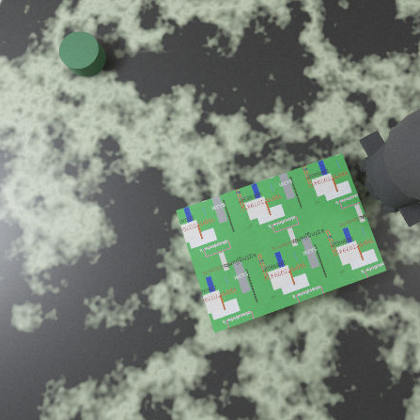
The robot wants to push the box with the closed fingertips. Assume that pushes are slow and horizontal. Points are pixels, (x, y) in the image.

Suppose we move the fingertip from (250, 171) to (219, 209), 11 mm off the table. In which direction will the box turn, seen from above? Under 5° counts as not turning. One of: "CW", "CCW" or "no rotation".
CCW
